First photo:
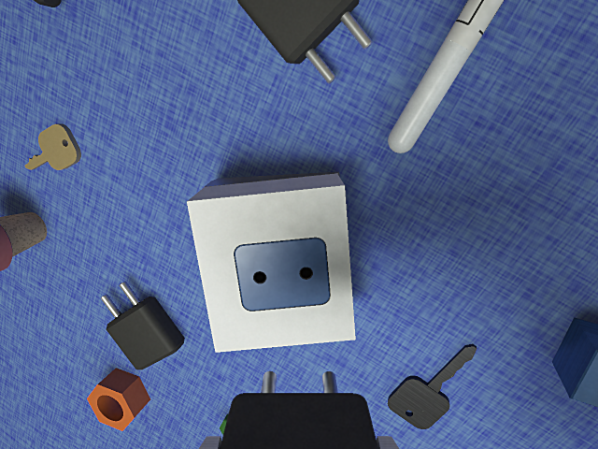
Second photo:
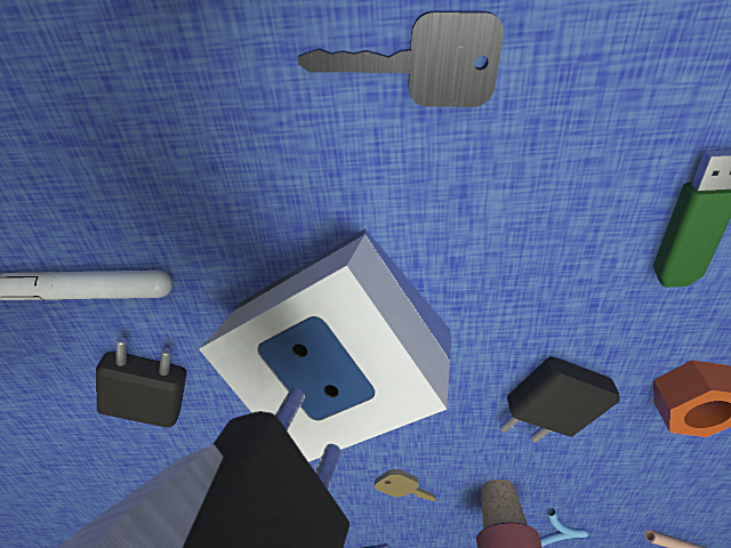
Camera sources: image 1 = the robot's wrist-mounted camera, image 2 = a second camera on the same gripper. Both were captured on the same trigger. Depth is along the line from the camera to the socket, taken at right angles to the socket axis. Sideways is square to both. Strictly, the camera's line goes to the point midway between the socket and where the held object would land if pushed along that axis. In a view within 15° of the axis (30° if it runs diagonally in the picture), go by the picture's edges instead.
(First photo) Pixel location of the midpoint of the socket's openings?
[282, 275]
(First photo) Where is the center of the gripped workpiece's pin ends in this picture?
[299, 376]
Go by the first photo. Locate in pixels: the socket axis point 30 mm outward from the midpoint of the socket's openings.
[279, 312]
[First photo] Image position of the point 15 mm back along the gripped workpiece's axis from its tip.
[299, 408]
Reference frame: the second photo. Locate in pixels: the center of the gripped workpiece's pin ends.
[315, 421]
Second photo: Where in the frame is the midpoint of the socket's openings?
[315, 371]
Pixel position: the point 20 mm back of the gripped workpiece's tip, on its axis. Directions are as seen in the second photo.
[286, 484]
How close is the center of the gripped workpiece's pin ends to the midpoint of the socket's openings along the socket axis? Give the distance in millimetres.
39.4 mm
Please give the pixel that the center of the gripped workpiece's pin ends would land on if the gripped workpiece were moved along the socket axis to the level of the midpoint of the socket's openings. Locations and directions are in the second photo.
[350, 340]
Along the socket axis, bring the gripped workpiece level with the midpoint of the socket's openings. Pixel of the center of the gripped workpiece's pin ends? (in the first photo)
[299, 314]
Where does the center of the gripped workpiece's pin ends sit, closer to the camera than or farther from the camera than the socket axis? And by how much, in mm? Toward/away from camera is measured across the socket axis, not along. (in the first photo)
17.5 mm farther
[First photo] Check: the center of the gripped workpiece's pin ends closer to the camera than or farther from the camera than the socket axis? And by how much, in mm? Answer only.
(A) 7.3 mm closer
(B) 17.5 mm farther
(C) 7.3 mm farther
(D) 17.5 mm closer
B
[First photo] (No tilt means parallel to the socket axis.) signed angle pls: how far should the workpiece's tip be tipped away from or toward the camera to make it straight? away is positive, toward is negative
-3°
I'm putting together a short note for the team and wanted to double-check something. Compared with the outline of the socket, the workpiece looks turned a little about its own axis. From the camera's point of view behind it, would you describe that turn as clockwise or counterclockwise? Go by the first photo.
Clockwise
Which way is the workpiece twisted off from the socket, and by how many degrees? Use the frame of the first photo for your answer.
Clockwise, 6°
